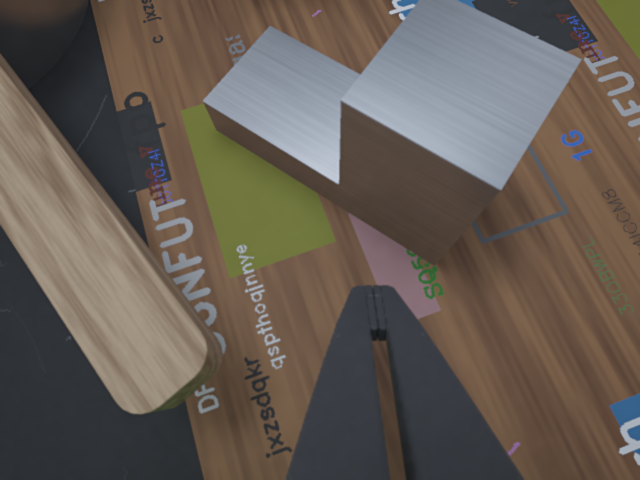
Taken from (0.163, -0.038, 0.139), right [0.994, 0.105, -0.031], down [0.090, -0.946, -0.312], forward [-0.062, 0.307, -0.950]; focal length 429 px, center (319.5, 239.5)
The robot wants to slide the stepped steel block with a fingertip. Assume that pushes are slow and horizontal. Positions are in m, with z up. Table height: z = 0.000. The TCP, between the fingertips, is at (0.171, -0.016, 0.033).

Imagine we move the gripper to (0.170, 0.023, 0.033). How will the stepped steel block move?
It slides along with almost no turn.

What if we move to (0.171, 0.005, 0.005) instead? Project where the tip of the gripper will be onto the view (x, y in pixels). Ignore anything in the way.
(369, 244)

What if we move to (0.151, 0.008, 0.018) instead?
(307, 216)

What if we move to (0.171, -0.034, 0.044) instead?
(370, 362)

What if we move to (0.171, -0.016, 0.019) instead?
(367, 300)
